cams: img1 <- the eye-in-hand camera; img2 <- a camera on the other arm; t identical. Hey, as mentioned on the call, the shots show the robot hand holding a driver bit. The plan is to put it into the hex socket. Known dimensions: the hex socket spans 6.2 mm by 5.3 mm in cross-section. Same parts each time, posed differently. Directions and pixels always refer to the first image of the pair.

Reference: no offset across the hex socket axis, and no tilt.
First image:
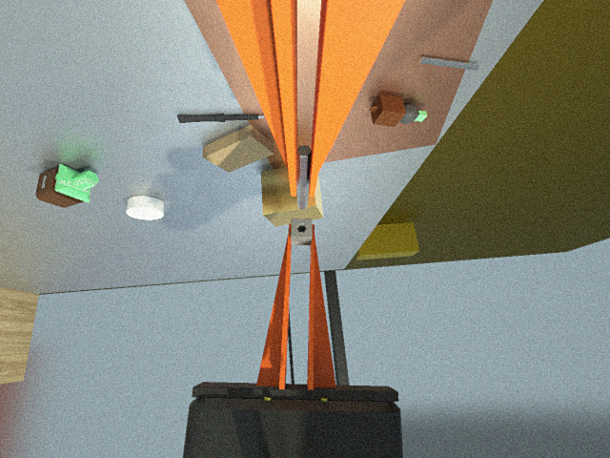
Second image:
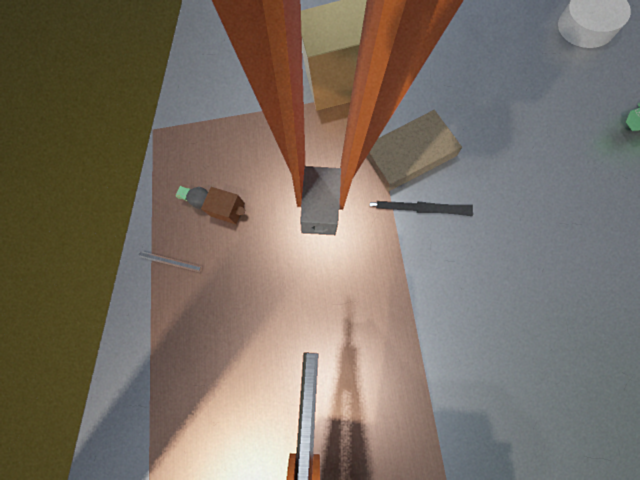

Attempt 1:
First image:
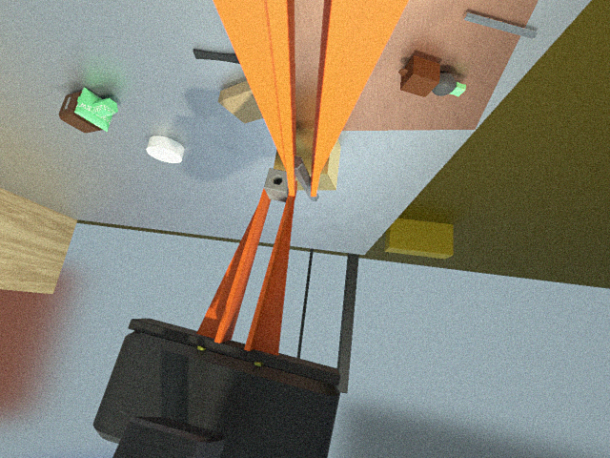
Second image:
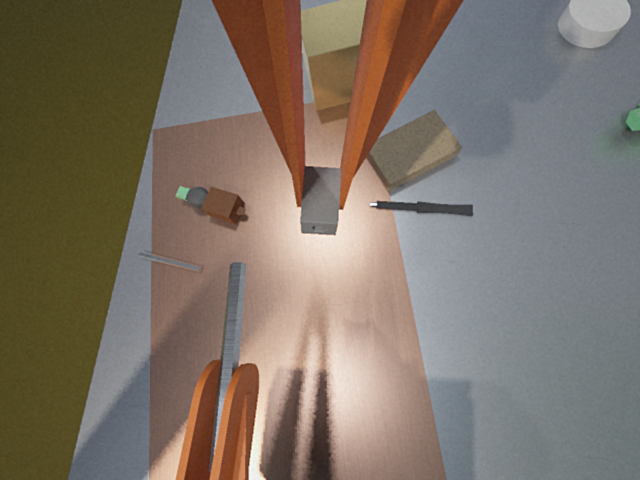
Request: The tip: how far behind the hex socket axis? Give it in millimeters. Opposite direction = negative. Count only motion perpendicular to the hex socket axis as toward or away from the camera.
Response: -22
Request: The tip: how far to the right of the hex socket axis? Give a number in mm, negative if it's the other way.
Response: 19
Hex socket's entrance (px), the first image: (277, 179)
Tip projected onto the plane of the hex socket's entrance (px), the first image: (314, 206)

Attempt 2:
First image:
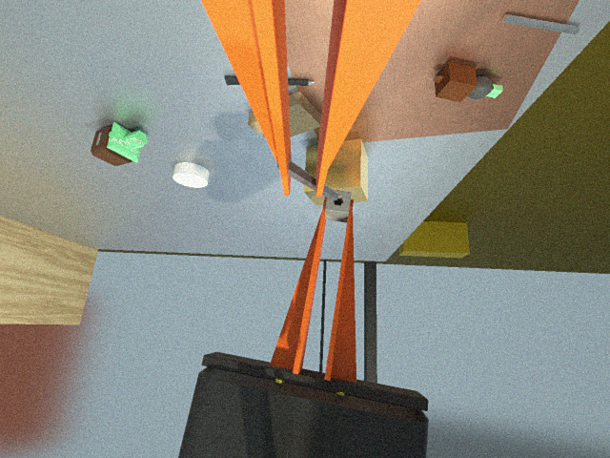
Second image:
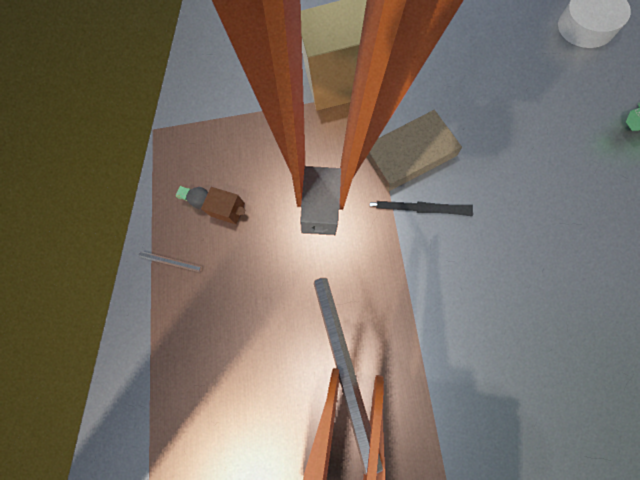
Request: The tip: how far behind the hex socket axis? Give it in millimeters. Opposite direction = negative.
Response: -5
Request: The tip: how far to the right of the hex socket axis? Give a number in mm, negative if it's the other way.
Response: -2
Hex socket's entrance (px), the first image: (338, 200)
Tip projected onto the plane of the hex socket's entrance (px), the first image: (334, 207)
